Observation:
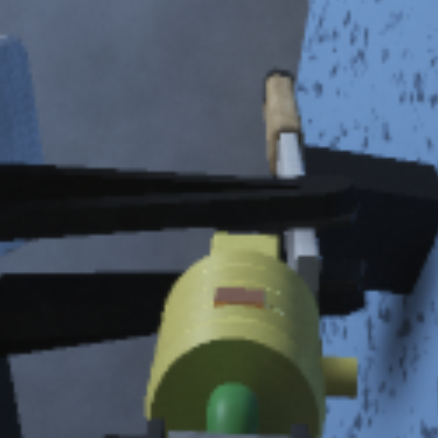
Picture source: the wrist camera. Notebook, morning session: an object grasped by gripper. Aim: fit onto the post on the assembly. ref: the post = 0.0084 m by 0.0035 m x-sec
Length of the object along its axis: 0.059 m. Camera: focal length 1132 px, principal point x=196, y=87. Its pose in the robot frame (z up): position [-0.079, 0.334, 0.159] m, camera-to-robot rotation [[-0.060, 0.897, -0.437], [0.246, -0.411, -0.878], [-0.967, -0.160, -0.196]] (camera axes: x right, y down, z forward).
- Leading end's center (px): x=244, y=281
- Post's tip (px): x=306, y=283
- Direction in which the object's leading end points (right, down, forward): [0.08, -0.29, 0.96]
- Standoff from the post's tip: 11.1 mm
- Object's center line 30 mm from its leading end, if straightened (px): x=246, y=393
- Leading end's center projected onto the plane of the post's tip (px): x=244, y=249

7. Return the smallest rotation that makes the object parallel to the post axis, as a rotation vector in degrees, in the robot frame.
[-2, 0, 4]

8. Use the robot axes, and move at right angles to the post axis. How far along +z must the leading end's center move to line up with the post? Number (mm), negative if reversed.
-9.5

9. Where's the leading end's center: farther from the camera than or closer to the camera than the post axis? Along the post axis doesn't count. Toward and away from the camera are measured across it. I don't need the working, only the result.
Closer

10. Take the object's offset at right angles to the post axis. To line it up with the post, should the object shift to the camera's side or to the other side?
the other side

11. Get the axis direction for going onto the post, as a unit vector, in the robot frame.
[-0.64, -0.75, -0.19]

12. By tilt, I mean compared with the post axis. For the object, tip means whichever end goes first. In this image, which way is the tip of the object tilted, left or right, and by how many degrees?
Right, 3 degrees

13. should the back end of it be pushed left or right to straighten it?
right

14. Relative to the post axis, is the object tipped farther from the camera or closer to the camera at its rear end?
Farther

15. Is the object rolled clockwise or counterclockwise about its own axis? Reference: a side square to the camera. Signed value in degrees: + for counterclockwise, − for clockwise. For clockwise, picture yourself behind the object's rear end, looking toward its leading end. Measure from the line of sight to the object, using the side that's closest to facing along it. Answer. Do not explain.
+2
